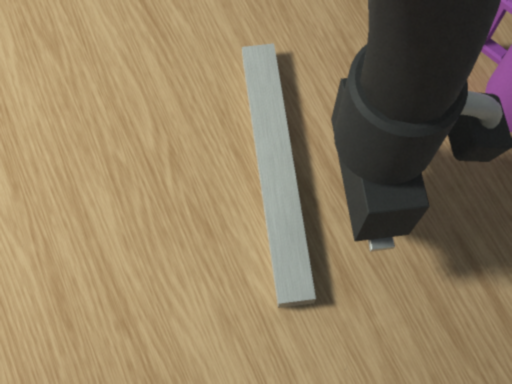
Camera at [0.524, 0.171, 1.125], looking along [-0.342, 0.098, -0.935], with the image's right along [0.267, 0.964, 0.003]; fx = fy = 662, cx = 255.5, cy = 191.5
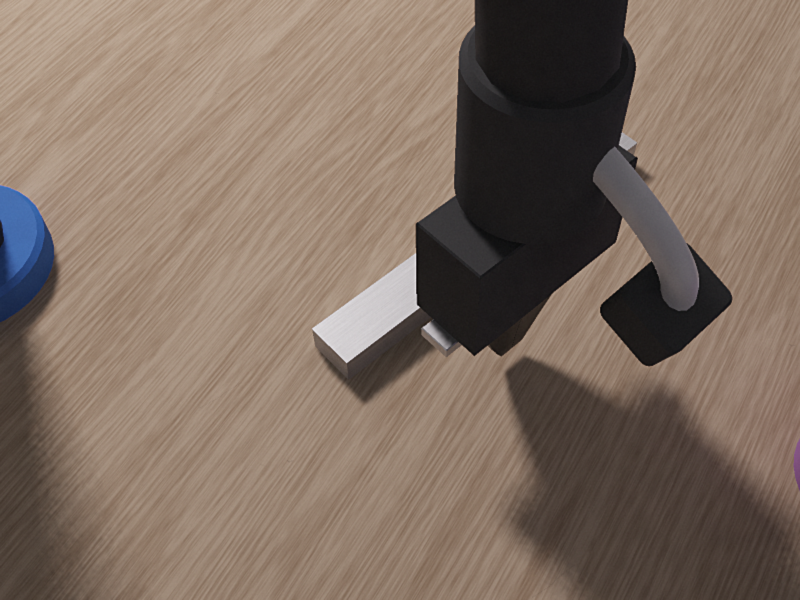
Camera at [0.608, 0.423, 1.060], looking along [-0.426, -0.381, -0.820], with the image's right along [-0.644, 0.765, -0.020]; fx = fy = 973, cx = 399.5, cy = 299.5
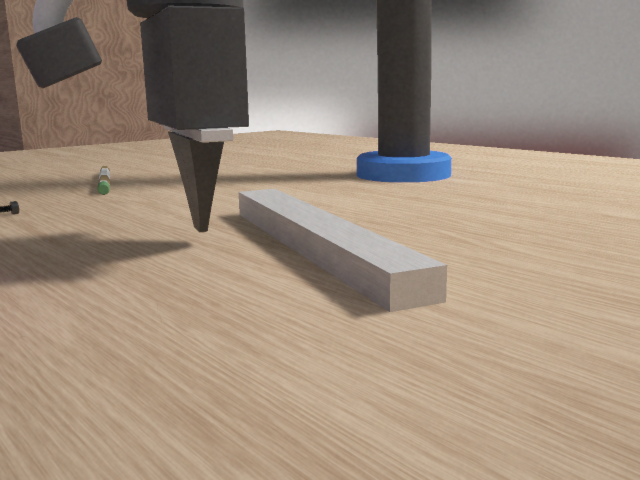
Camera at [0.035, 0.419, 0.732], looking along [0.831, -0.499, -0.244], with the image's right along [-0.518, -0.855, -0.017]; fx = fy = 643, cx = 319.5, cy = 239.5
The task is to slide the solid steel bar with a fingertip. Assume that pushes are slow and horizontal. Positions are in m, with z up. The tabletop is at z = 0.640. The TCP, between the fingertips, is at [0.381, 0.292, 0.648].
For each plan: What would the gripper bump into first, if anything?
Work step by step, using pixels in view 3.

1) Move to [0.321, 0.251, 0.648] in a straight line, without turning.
Path of the gripper's tip: [200, 230] to [314, 241]
Height above the table: 0.008 m to 0.008 m
After 0.059 m, a finger hits the solid steel bar at [304, 227].
Answer: The solid steel bar
